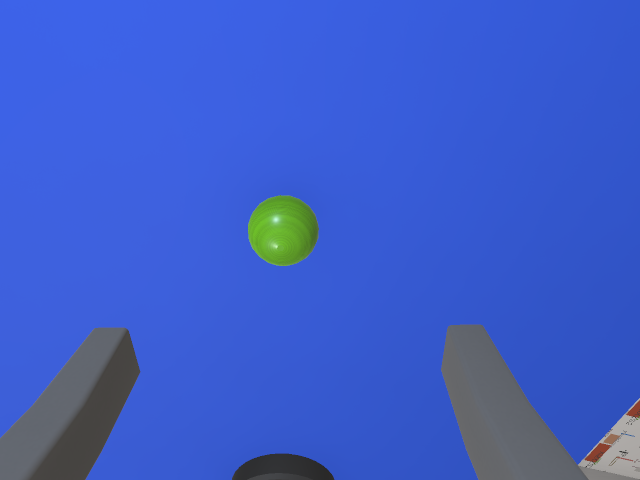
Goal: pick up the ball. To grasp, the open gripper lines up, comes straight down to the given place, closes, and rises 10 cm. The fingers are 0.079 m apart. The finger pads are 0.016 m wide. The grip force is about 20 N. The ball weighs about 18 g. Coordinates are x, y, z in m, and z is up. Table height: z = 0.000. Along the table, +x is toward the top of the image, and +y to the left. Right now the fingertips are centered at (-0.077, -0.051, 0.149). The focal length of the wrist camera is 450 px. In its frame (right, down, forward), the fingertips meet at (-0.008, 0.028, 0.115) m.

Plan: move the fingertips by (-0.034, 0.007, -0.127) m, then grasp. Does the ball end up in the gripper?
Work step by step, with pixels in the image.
Open fingertips: (221, 235) and (368, 233)
Their height above the table: 0.022 m
Way in: clear.
The fingers overlap it by 0.016 m from their tips.
Width at the pads: 0.037 m
Once gripped, the pads press on it about 10° from head-on.
Weight: about 18 g
Center of mass: (283, 230), 0.001 m horizontally from the middle of where it's gripped
The pads can hold that.
Answer: Yes
